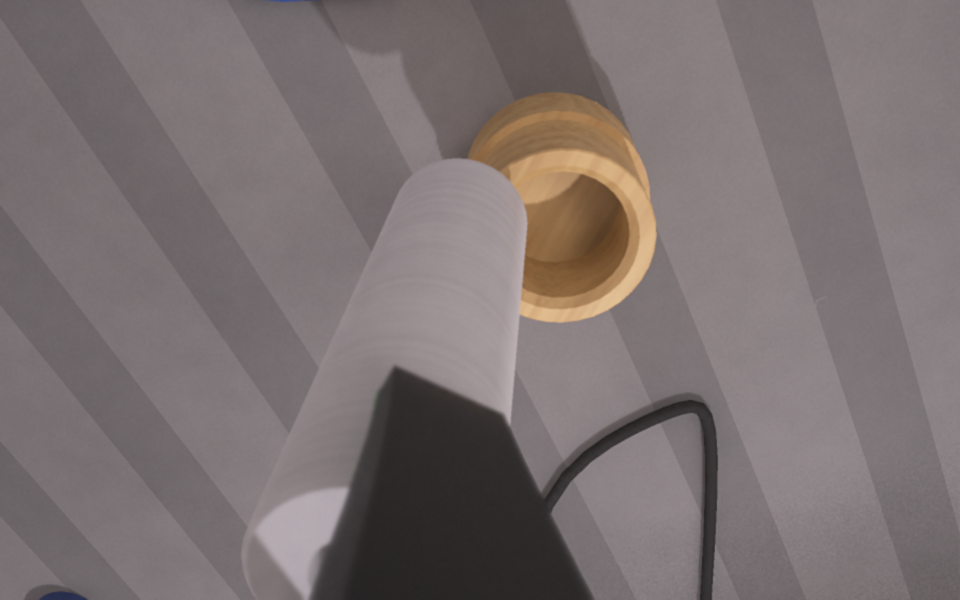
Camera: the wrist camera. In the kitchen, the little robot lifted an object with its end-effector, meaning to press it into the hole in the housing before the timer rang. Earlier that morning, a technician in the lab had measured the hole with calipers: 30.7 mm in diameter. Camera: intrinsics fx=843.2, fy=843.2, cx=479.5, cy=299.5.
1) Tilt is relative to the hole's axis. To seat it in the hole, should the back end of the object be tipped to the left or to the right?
right
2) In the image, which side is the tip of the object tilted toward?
Right
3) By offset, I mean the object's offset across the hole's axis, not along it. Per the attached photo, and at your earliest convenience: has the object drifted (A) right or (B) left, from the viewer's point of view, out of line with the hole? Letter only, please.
B
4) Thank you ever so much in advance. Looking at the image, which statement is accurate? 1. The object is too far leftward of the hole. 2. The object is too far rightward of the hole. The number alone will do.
1
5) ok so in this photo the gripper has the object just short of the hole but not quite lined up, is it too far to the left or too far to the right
too far to the left
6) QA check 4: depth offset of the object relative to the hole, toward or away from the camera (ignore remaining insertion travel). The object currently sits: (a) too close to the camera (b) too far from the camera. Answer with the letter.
a
